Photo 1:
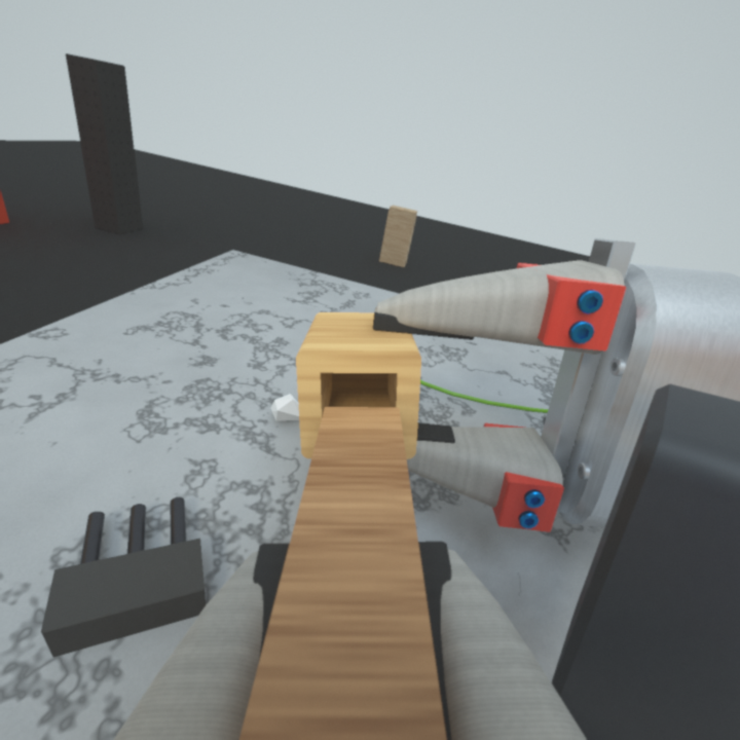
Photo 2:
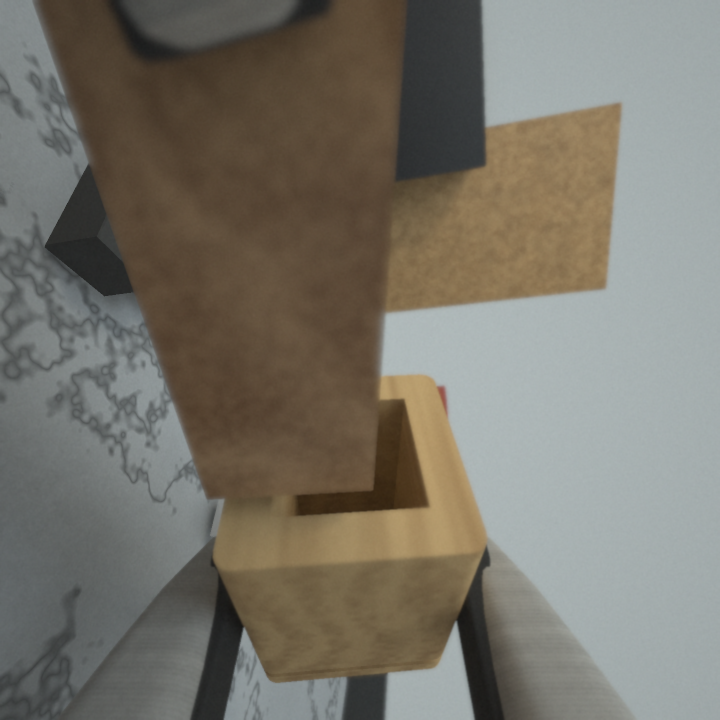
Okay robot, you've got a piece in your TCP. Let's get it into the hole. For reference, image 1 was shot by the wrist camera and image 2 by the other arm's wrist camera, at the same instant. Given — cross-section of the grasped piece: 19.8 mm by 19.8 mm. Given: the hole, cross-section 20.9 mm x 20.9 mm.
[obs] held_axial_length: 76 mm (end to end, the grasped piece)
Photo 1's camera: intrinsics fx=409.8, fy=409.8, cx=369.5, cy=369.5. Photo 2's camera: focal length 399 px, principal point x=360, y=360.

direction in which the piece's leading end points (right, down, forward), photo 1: [0.01, -0.34, 0.94]
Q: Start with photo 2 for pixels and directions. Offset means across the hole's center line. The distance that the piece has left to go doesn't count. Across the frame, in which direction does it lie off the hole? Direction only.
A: left
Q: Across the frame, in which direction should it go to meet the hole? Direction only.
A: right
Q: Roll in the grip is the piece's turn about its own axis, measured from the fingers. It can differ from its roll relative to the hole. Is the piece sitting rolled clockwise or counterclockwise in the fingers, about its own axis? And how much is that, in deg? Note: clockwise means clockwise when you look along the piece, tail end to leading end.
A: 0°
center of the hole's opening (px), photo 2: x=347, y=449
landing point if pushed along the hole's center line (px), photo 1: x=362, y=430
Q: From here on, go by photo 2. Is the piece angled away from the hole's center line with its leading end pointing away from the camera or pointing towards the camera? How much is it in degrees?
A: towards, 1°
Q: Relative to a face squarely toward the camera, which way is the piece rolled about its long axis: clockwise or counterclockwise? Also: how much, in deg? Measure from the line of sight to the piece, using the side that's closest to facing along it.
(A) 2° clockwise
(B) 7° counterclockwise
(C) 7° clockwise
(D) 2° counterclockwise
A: C
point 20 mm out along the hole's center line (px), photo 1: x=357, y=445
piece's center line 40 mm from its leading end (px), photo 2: x=258, y=98
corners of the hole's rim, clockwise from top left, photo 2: x=282, y=404, x=404, y=398, x=430, y=507, x=270, y=518
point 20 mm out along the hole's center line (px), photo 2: x=344, y=341
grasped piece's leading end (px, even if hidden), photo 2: x=295, y=436
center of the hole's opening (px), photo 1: x=358, y=407
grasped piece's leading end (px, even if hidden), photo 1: x=362, y=438
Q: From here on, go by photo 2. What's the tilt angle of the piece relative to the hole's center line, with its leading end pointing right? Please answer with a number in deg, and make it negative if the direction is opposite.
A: -1
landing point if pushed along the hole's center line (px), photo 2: x=298, y=457
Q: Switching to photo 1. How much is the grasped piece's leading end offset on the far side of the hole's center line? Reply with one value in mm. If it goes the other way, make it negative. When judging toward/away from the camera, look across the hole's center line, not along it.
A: 7.3
